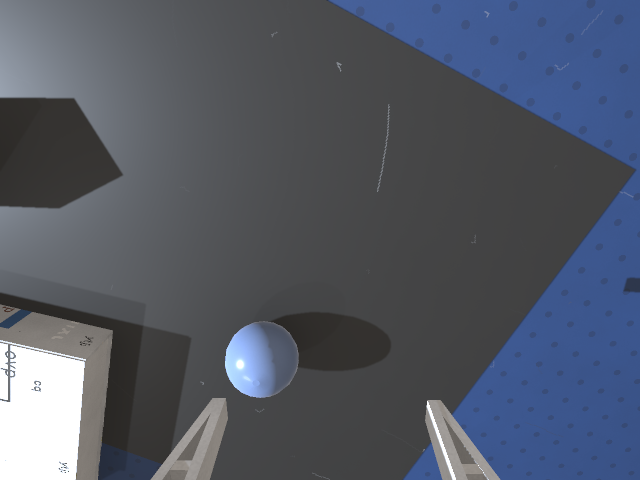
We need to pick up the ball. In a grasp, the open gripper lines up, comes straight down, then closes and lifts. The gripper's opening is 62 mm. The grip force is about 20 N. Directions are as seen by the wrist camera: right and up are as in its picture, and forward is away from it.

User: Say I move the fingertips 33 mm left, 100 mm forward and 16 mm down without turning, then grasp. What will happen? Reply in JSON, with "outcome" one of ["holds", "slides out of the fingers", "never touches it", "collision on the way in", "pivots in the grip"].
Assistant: {"outcome": "holds"}

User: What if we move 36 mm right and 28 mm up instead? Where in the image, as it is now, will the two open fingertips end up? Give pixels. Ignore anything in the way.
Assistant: [343, 319] and [543, 320]

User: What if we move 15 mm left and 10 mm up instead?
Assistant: [177, 376] and [376, 378]

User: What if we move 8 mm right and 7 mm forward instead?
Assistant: [256, 398] and [444, 400]

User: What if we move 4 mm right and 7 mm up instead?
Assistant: [239, 385] and [438, 386]

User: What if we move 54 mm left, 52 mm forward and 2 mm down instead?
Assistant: [134, 361] and [273, 362]

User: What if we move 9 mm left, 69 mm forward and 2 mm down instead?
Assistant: [242, 352] and [369, 353]

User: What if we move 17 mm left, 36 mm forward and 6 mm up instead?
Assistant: [205, 356] and [359, 357]

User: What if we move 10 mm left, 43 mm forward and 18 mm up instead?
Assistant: [228, 322] and [375, 322]
